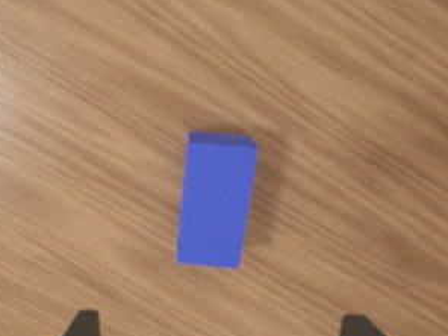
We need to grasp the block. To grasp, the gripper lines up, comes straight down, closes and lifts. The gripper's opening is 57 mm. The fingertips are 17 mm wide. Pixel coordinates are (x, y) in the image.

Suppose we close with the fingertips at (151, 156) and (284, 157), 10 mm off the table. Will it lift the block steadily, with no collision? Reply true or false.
true
